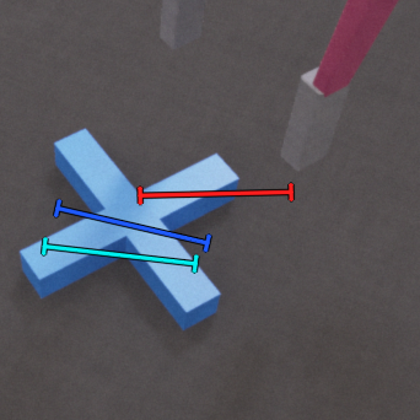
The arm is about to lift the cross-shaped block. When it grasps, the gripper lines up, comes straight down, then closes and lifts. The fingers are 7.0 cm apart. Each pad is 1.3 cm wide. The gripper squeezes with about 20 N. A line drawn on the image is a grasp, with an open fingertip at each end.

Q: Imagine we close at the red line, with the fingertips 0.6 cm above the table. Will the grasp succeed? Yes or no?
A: No
